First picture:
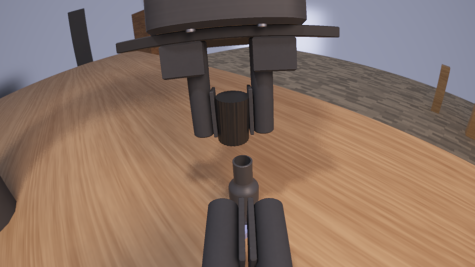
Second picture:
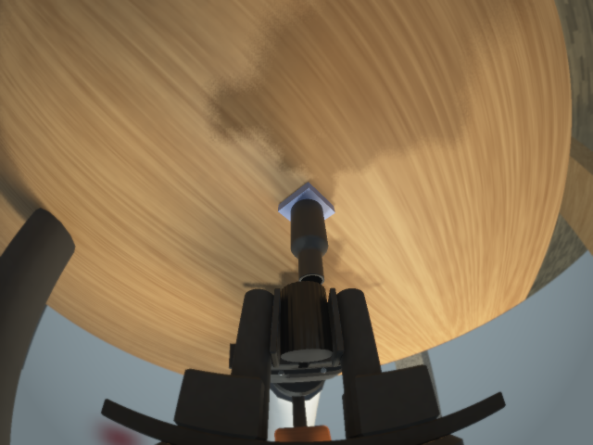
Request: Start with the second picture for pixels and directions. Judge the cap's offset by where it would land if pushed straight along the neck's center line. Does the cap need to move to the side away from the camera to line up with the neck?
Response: Yes
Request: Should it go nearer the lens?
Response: No
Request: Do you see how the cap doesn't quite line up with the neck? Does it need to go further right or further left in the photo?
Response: It needs to go further right.
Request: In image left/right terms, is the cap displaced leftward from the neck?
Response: Yes
